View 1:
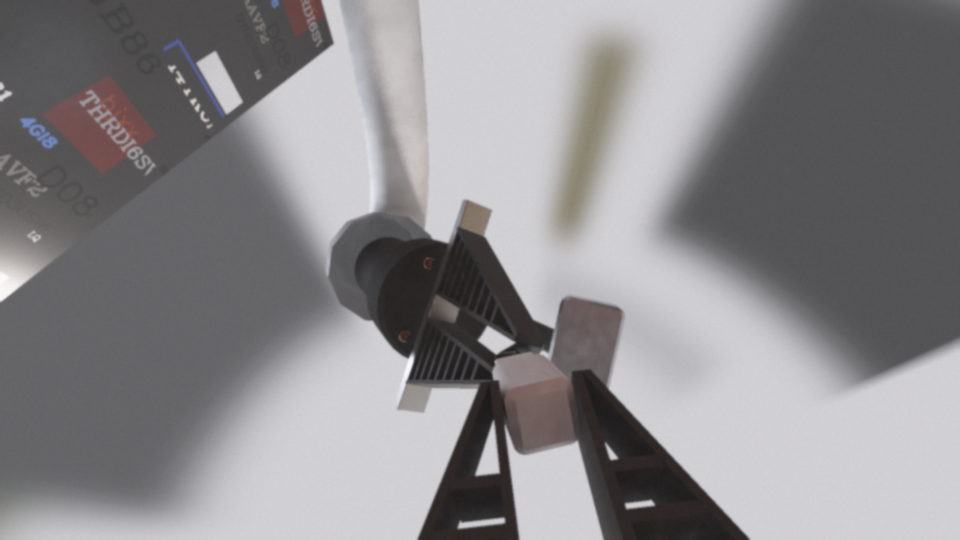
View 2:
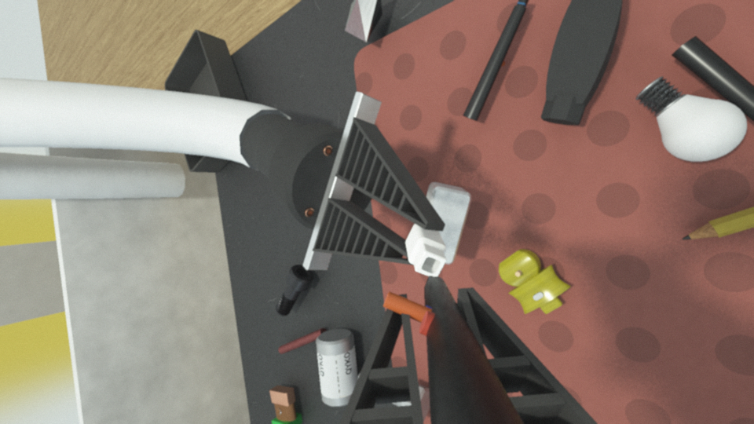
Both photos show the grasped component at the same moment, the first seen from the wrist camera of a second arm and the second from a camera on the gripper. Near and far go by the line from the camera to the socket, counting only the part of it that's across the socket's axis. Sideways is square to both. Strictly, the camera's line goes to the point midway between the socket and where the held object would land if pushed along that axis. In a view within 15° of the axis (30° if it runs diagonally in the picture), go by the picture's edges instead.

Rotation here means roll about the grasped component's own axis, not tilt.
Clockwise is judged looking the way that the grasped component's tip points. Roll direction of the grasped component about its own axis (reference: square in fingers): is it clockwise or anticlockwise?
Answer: clockwise
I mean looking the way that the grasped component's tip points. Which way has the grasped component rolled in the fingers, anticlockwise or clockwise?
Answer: clockwise
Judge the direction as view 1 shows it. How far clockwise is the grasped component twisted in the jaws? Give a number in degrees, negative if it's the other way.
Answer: -27.8
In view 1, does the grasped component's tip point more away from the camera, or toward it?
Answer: toward
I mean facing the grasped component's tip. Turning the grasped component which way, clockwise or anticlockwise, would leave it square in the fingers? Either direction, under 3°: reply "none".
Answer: clockwise
